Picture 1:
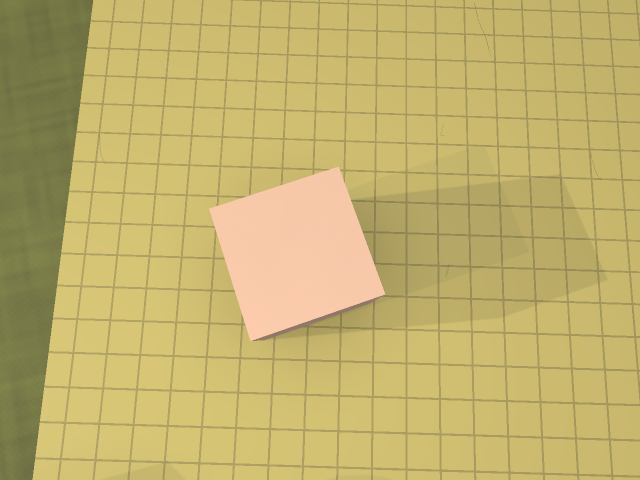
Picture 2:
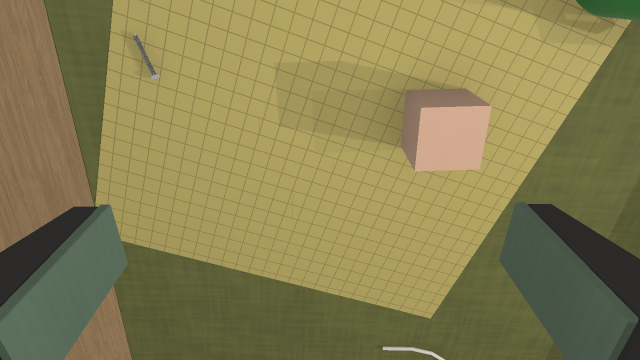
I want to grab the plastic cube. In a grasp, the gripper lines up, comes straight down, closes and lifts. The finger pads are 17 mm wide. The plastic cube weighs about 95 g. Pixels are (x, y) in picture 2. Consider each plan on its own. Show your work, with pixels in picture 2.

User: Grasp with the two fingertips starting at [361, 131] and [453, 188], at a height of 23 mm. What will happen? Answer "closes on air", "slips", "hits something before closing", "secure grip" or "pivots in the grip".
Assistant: Way in: clear.
The fingers overlap it by 24 mm from their tips.
They meet a corner or a slope.
That's too steep for friction to hold.
Answer: slips

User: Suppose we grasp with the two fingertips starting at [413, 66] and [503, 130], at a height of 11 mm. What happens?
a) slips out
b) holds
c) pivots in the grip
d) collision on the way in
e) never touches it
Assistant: Way in: clear.
The fingers overlap it by 36 mm from their tips.
They meet a corner or a slope.
That's too steep for friction to hold.
Answer: a

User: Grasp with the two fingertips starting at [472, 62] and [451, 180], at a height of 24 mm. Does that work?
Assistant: Way in: clear.
The fingers overlap it by 23 mm from their tips.
Width at the pads: 47 mm
Once gripped, the pads press on it head-on.
Weight: about 95 g
Center of mass: [441, 128], 15 mm horizontally from the middle of where it's gripped
The pads can hold that.
Answer: Yes

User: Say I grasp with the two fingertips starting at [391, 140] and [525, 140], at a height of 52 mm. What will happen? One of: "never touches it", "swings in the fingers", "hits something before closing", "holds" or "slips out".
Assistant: Way in: clear.
Between the pads: nothing. They close 5 mm short of it.
Answer: never touches it

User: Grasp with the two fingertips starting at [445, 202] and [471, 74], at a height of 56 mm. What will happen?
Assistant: Way in: clear.
Between the pads: nothing. They close 9 mm short of it.
Answer: The fingers miss it, and close on air.

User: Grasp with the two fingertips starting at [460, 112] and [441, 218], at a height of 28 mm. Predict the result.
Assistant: Way in: a finger hits the plastic cube at [459, 118].
Answer: A finger hits the plastic cube on the way in.

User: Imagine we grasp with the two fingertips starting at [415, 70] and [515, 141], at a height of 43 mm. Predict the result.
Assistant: Way in: clear.
The fingers overlap it by 4 mm from their tips.
They meet a corner or a slope.
That's too steep for friction to hold.
Answer: It slips out as the fingers close.
